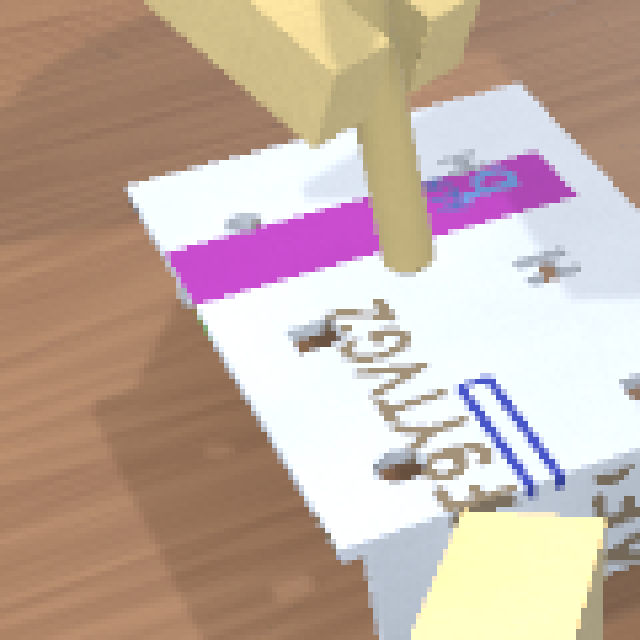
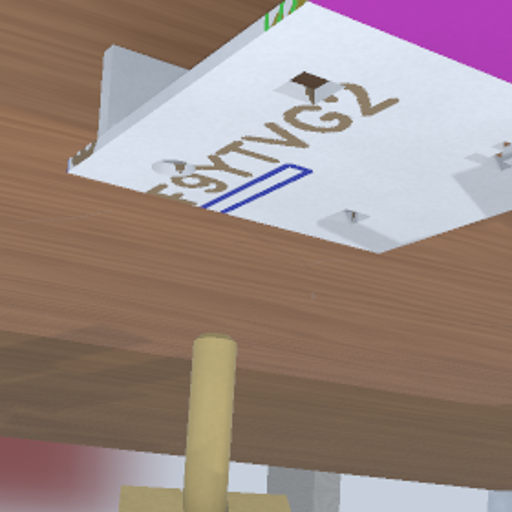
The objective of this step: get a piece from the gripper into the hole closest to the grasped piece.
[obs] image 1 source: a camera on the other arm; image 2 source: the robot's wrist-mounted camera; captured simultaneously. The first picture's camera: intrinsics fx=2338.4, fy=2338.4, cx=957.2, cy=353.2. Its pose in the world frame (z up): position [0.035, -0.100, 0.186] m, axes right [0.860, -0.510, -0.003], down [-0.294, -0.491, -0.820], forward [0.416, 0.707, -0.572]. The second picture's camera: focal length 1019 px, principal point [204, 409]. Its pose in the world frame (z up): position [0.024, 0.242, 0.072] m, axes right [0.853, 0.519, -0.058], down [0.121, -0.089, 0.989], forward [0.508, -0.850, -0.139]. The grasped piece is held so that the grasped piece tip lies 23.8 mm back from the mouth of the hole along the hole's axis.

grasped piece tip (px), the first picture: [410, 264]
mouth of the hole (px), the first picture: [400, 465]
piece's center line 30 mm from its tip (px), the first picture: [364, 26]
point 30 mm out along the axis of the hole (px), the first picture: [362, 249]
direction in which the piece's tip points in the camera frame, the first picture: [0.03, 0.82, 0.57]
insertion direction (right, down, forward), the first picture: [0.00, 0.82, 0.57]
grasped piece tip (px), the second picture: [215, 336]
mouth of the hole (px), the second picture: [173, 168]
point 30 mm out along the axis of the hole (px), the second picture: [160, 378]
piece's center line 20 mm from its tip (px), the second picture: [206, 482]
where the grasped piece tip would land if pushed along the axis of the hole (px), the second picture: [225, 170]
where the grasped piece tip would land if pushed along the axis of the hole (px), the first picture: [437, 431]

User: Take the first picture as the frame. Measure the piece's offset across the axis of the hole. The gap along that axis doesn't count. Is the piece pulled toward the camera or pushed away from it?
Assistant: pushed

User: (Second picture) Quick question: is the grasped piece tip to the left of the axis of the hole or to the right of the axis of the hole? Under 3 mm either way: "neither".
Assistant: right
